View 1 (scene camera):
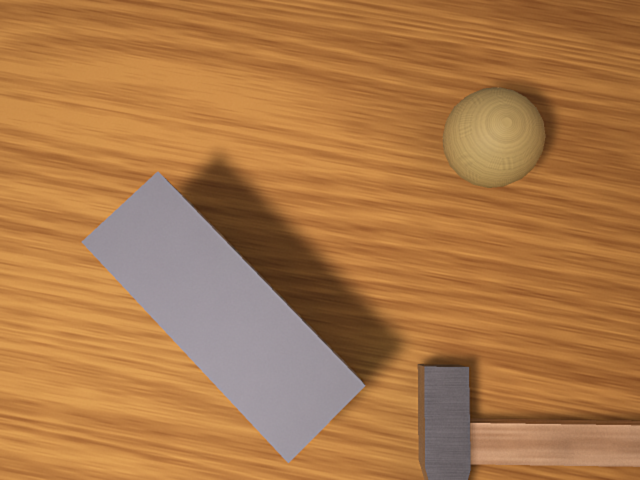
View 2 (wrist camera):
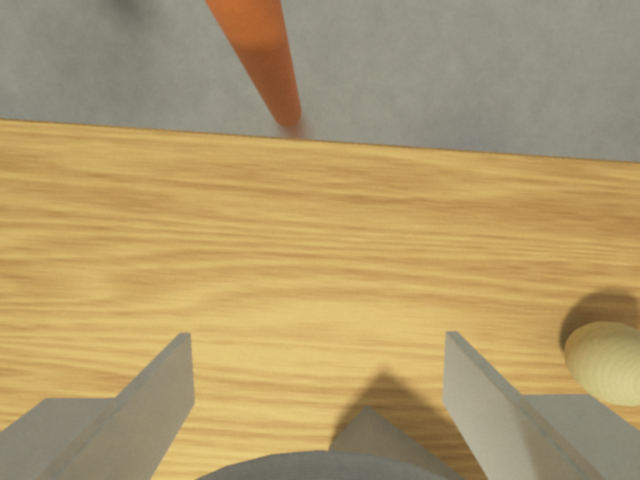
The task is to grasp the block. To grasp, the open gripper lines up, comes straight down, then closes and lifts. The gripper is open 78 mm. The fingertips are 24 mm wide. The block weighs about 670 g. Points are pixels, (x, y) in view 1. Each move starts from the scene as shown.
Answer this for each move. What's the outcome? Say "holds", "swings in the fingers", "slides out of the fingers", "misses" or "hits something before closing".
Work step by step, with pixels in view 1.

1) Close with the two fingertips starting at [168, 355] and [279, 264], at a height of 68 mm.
Way in: clear.
The fingers overlap it by 20 mm from their tips.
Width at the pads: 56 mm
Once gripped, the pads press on it about 5° from head-on.
Weight: about 670 g
Center of mass: [232, 314], 3 mm horizontally from the middle of where it's gripped
The pads can hold that.
Answer: holds

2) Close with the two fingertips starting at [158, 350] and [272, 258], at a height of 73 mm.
Way in: clear.
The fingers overlap it by 14 mm from their tips.
Width at the pads: 56 mm
Once gripped, the pads press on it about 5° from head-on.
Weight: about 670 g
Center of mass: [232, 314], 7 mm horizontally from the middle of where it's gripped
The pads can hold that.
Answer: holds

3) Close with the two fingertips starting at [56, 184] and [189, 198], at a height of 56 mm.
Way in: a finger hits the block at [177, 191].
Answer: hits something before closing

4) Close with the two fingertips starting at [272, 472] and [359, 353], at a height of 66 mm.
Way in: clear.
The fingers overlap it by 21 mm from their tips.
Width at the pads: 57 mm
Once gripped, the pads press on it about 5° from head-on.
Weight: about 670 g
Center of mass: [232, 314], 73 mm horizontally from the middle of where it's gripped
That's more twist than the pads can resist.
Answer: swings in the fingers

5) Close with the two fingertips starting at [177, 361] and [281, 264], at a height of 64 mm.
Way in: clear.
The fingers overlap it by 23 mm from their tips.
Width at the pads: 54 mm
Once gripped, the pads press on it head-on.
Weight: about 670 g
Center of mass: [232, 314], 0 mm horizontally from the middle of where it's gripped
The pads can hold that.
Answer: holds

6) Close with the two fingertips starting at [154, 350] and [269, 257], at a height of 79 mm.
Way in: clear.
The fingers overlap it by 9 mm from their tips.
Width at the pads: 56 mm
Once gripped, the pads press on it about 5° from head-on.
Weight: about 670 g
Center of mass: [232, 314], 8 mm horizontally from the middle of where it's gripped
The pads can hold that.
Answer: holds

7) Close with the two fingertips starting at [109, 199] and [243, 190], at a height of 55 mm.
Way in: clear.
The fingers overlap it by 32 mm from their tips.
They meet a corner or a slope.
That's too steep for friction to hold.
Answer: slides out of the fingers

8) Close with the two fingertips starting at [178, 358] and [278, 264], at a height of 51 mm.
Way in: clear.
The fingers overlap it by 37 mm from their tips.
Width at the pads: 54 mm
Once gripped, the pads press on it head-on.
Weight: about 670 g
Center of mass: [232, 314], 3 mm horizontally from the middle of where it's gripped
The pads can hold that.
Answer: holds
